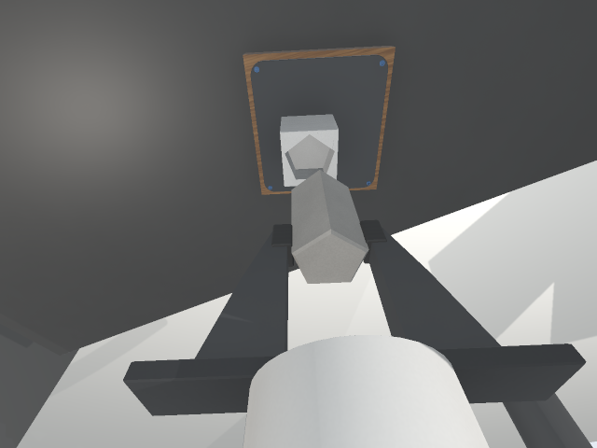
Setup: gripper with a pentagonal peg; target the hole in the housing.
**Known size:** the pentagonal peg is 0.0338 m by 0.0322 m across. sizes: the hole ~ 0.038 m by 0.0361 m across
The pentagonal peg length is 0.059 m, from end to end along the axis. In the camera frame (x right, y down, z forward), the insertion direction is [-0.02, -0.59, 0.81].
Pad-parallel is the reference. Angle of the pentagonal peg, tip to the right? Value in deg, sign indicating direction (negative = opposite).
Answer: 0.0
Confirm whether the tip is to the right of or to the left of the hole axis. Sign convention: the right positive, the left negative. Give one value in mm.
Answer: 3.2
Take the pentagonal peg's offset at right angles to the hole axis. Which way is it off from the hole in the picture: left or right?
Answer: Right
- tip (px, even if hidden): (319, 195)
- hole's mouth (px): (309, 159)
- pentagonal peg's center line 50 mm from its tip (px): (328, 248)
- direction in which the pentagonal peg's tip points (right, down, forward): [-0.02, -0.58, 0.81]
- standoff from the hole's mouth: 55.3 mm
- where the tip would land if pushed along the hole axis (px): (314, 158)
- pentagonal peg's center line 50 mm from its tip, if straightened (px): (328, 249)
